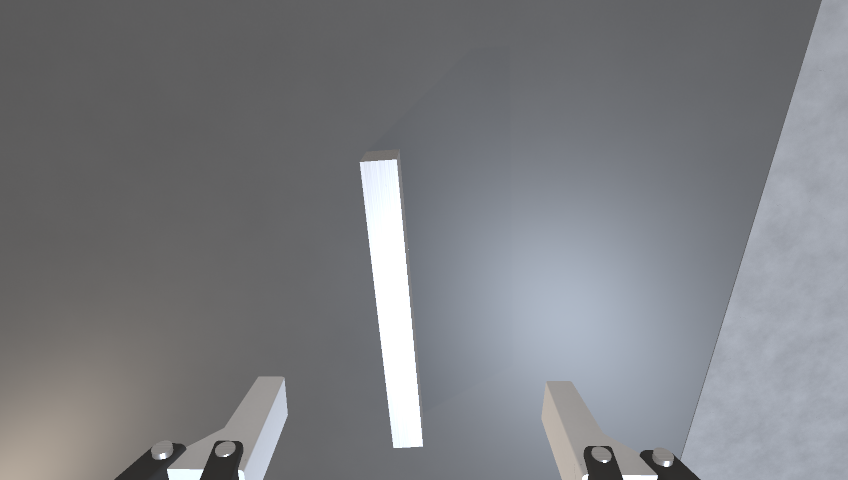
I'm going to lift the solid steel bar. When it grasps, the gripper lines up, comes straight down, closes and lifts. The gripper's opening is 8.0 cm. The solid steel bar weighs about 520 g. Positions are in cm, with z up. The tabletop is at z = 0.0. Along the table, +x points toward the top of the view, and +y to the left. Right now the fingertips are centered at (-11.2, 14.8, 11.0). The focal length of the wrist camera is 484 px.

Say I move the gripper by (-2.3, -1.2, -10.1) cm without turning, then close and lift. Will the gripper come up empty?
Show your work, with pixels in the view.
Open fingertips: (364, 308) and (517, 311)
Their height above the table: 0.9 cm
Way in: clear.
The fingers overlap it by 1.7 cm from their tips.
Width at the pads: 1.5 cm
Once gripped, the pads press on it head-on.
Weight: about 520 g
Center of mass: (396, 307), 0.3 cm horizontally from the middle of where it's gripped
The pads can hold that.
Answer: No.
